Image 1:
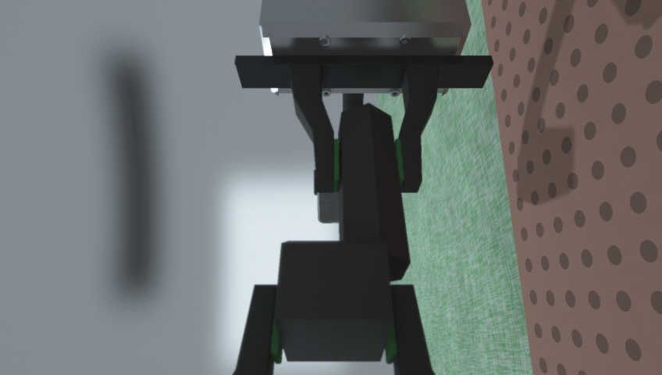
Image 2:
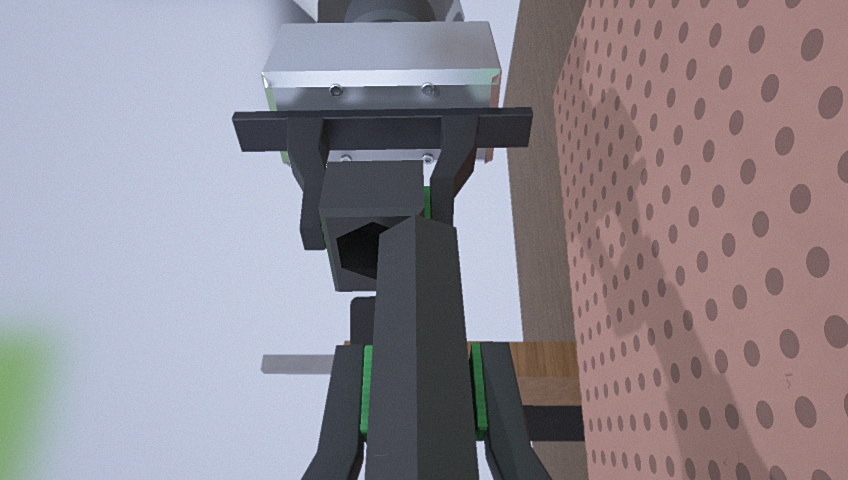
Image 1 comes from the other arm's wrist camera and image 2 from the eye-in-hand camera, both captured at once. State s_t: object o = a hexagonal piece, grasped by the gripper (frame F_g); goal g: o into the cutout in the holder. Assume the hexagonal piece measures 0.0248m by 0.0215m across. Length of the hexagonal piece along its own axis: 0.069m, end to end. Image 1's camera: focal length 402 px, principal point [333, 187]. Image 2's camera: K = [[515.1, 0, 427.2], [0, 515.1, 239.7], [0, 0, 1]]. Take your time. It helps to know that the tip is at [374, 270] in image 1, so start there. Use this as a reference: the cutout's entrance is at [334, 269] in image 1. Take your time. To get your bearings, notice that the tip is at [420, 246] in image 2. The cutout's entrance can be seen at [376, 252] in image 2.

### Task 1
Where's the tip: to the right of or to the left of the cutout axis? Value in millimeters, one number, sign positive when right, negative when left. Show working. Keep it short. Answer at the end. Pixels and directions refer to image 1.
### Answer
Tip at [374, 270], cutout at [334, 269]
Gap along the axis ≈ 2.1 mm
Pushed straight in, it lands at [374, 275]
Its miss has a component of 40.0 px right
Scale that way ≈ 3.12 px/mm
Offset = 40.0 / 3.12 = 12.8 mm
Answer: 12.8
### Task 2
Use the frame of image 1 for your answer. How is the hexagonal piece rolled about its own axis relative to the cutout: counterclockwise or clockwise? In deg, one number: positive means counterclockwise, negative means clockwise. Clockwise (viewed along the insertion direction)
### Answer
6
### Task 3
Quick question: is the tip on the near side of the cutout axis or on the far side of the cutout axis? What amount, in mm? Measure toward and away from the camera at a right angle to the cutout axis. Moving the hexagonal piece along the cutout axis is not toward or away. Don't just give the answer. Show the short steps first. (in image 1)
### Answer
Image 1: tip at [374, 270], cutout at [334, 269]
Image 2: tip at [420, 246], cutout at [376, 252]
Let g be the gap along the axis, d the offset away from image 1's camera, and s the offset to the right in image 1
s ≈ 12.8 mm
In image 1 it looks -0.2 mm out along the axis: 0.89 g - 0.45 d + 0.03 s = -0.2
In image 2 it looks -2.6 mm out along the axis: 0.72 g - 0.69 d - 0.04 s = -2.6
Solving: g = 1.8 mm, d = 5.0 mm
Answer: 5.0 mm to the far side
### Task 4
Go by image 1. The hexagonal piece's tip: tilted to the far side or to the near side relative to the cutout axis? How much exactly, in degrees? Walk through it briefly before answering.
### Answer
Tip at [374, 270]
50 mm back along its center line: [366, 157]
If it were straight, that would be at [366, 157]
The difference has a component of 0.0 px to the near side
At about 1.68 px/mm, that's 0.0 / 1.68 = 0.0 mm
Its rear end leans asin(0.0 / 50) = 0° that way
Answer: 0°
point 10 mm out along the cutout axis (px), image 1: [334, 242]
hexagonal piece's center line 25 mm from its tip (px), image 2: [421, 317]
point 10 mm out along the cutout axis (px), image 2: [374, 278]
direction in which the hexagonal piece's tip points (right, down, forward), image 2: [-0.02, -0.71, 0.71]
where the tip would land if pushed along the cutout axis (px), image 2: [420, 241]
